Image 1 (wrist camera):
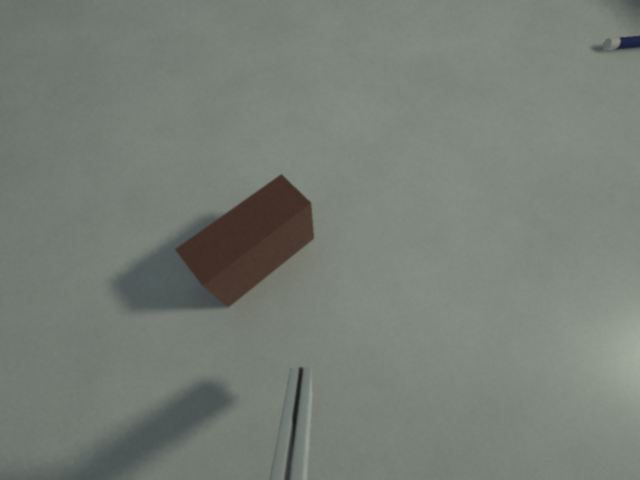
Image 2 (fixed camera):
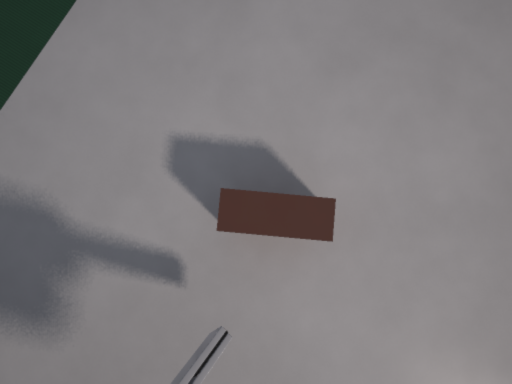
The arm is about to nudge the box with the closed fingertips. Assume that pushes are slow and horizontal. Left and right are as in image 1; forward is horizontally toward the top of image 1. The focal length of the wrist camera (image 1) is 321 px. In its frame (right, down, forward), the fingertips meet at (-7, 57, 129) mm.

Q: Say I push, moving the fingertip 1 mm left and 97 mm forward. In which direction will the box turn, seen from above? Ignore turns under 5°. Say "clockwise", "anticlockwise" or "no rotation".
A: anticlockwise

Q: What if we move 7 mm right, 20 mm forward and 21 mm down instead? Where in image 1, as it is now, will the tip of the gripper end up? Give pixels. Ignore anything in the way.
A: (318, 337)

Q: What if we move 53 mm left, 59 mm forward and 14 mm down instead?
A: (205, 259)
